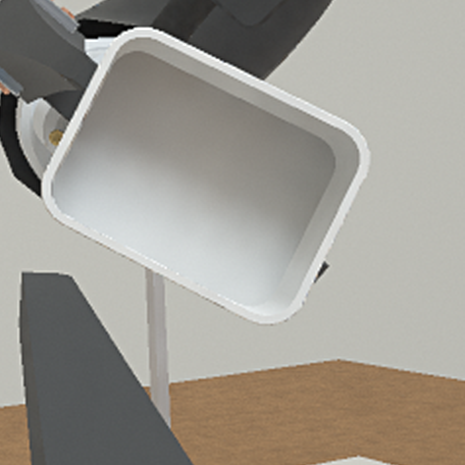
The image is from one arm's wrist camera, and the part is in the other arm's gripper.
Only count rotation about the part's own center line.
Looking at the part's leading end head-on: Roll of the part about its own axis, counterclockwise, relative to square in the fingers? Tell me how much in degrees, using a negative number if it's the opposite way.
13.9

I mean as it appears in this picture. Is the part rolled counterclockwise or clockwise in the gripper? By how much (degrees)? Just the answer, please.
Counterclockwise, 13.9°

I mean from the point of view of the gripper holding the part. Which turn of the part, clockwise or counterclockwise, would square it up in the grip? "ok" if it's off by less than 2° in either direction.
Counterclockwise
